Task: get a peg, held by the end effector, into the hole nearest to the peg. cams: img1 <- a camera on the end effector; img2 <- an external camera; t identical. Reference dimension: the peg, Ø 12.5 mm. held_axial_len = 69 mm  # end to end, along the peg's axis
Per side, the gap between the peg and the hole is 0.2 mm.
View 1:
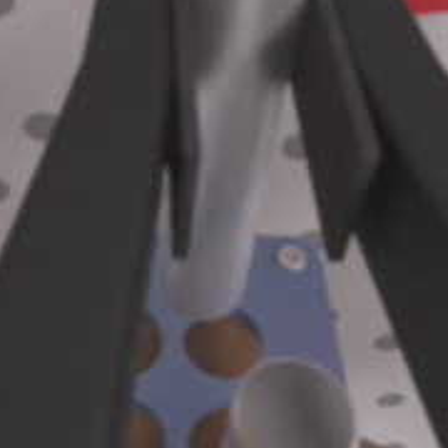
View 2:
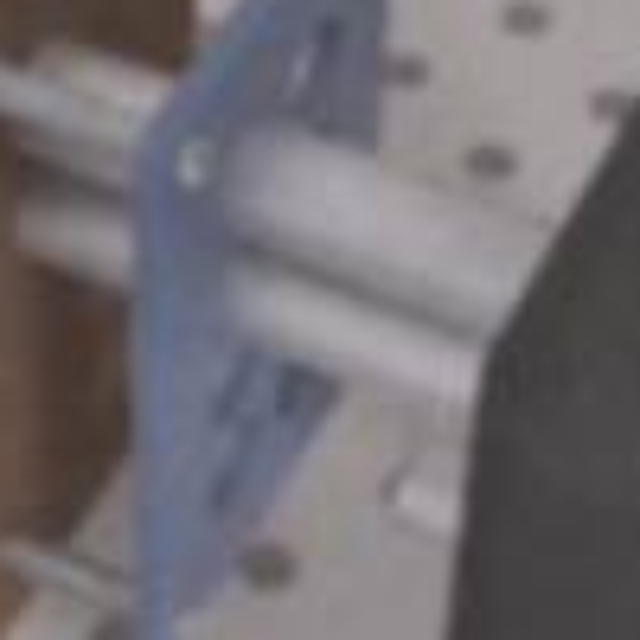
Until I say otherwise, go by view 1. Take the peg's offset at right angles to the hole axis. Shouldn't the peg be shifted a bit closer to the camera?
No
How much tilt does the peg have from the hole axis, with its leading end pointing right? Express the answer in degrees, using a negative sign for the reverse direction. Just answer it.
0
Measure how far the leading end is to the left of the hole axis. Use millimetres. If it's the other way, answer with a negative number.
4.8
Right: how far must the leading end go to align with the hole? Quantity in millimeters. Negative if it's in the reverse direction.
4.8
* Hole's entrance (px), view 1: (222, 340)
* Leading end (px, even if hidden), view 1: (200, 283)
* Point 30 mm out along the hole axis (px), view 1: (244, 227)
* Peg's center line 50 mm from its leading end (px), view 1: (240, 17)
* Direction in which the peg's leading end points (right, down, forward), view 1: [-0.03, 0.76, 0.65]
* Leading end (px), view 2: (406, 482)
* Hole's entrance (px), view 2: (236, 462)
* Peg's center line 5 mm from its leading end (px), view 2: (447, 499)
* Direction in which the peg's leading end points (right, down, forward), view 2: [-0.87, -0.35, 0.34]
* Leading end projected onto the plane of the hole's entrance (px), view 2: (257, 421)
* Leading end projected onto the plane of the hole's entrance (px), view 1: (190, 349)
